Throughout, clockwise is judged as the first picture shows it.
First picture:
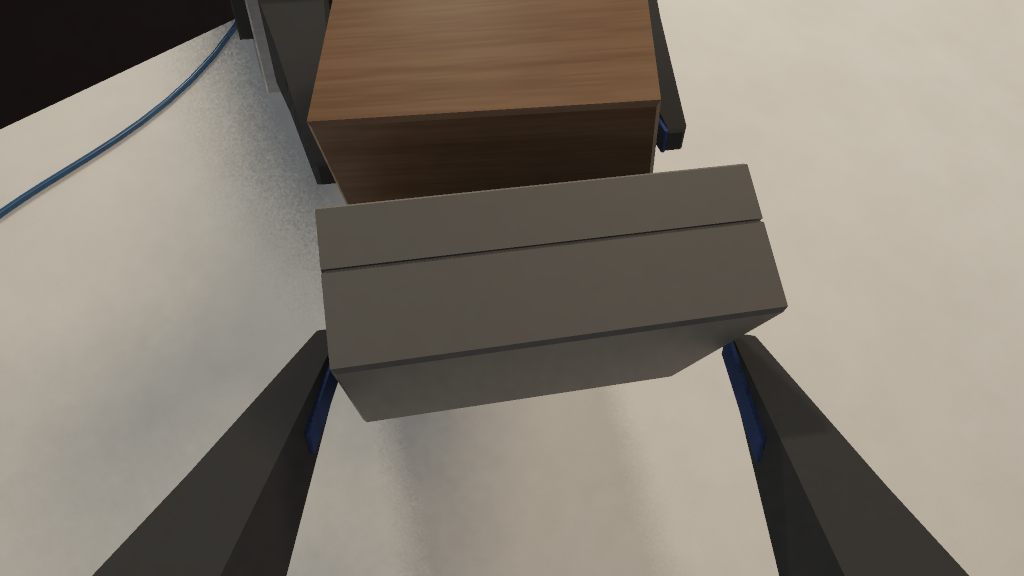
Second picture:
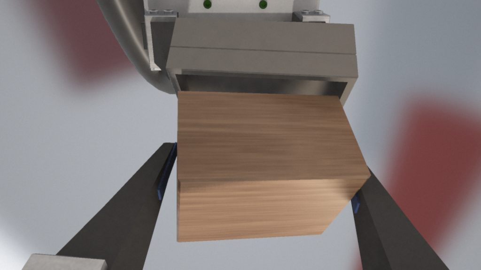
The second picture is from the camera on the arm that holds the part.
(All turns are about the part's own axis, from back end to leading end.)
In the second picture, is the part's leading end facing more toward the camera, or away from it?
away
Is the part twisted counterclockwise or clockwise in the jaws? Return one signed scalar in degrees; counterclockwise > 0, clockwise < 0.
+10
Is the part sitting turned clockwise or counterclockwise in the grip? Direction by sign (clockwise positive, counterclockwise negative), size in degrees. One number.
-10
